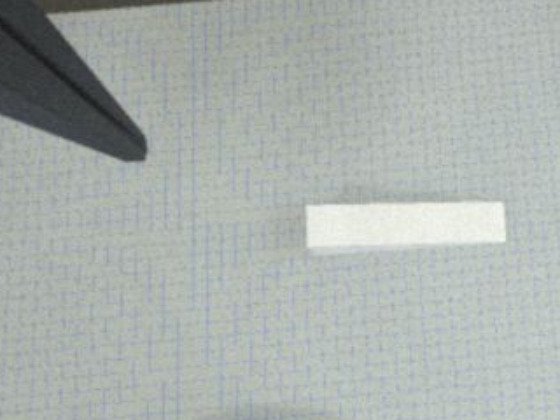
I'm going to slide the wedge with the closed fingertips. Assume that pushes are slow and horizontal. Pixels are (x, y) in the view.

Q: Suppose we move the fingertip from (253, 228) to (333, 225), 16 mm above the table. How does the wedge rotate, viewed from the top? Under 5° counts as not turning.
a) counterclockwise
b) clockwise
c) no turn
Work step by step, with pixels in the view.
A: In the view, it goes mostly right.
The center of mass is at (385, 227). Projected to the push's height, it's at (382, 223).
The push's line passes through the center of mass.
Pushing right, through the center of mass, slides it with almost no turn.
Answer: c
